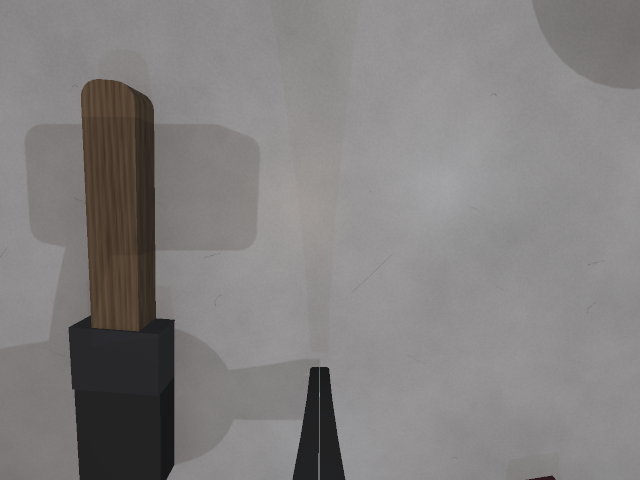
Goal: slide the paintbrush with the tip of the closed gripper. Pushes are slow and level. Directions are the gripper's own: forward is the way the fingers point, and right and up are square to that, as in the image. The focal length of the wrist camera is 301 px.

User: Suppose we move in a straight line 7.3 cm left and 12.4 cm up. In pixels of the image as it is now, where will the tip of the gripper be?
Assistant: [108, 39]

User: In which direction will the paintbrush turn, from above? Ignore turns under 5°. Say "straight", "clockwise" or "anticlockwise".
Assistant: straight

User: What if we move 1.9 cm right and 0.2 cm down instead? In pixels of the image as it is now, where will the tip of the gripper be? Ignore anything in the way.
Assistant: [364, 376]

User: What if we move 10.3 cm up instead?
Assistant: [321, 105]

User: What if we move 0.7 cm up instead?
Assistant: [319, 356]
